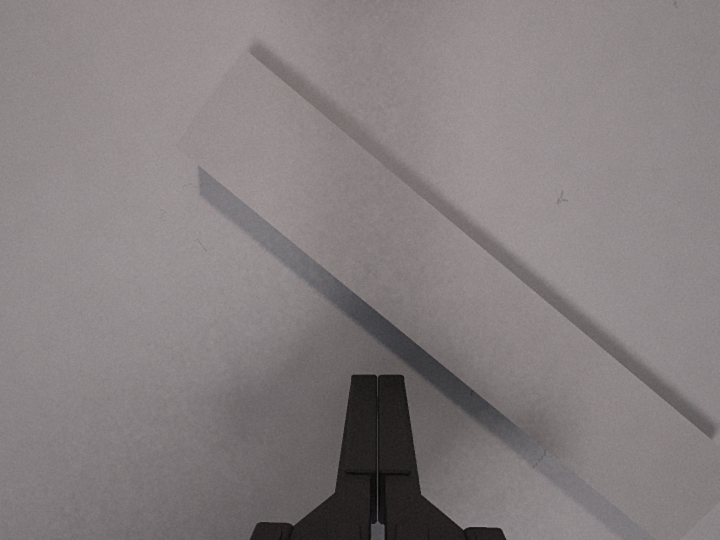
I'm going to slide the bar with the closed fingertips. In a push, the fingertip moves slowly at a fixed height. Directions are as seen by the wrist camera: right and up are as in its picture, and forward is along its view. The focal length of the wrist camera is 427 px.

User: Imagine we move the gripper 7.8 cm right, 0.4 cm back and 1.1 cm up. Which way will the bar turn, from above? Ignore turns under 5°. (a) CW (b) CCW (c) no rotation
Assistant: b

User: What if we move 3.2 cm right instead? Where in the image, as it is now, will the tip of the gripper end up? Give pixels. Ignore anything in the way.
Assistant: (481, 400)
